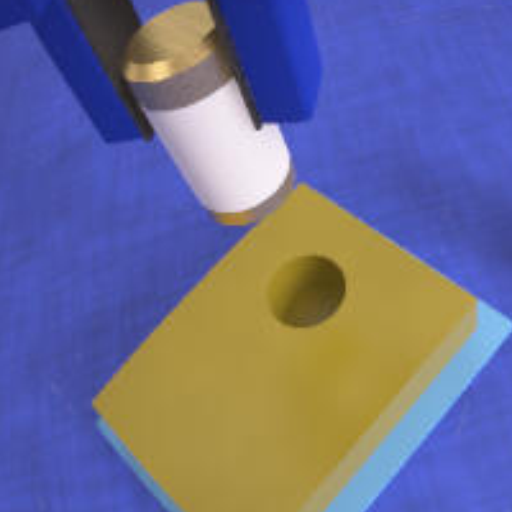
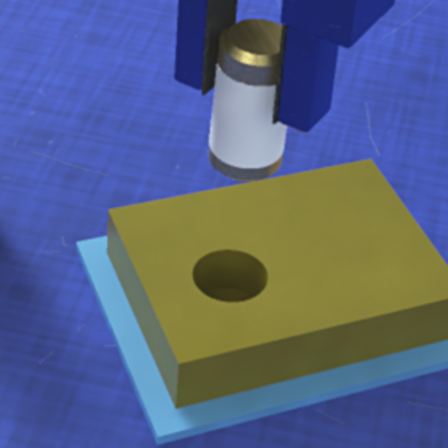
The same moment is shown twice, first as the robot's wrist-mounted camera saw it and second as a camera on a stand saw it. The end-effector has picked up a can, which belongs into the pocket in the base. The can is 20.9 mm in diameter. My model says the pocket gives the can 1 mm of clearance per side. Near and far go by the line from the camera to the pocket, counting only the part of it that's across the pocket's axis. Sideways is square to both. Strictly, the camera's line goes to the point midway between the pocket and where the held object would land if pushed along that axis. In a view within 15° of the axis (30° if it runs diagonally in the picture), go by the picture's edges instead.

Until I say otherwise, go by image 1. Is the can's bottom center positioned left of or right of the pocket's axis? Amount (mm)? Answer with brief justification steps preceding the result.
Bottom at [251, 191], pocket at [306, 290]
Gap along the axis ≈ 44.3 mm
Pushed straight in, it lands at [301, 289]
Its miss has a component of 3.2 px left
Scale that way ≈ 3.6 px/mm
Offset = 3.2 / 3.6 = 0.9 mm
Answer: left, 0.9 mm
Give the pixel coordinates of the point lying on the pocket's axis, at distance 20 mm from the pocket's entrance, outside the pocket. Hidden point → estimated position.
[286, 252]
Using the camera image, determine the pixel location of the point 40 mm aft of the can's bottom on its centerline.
[178, 45]
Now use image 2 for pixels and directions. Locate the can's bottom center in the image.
[244, 161]
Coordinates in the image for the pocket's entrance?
[230, 275]
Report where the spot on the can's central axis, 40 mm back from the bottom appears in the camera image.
[258, 46]
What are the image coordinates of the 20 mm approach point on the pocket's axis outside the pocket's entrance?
[235, 224]
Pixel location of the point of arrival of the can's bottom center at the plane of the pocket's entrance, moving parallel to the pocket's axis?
[233, 277]
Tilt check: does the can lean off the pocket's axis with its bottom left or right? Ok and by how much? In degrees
left, 1°
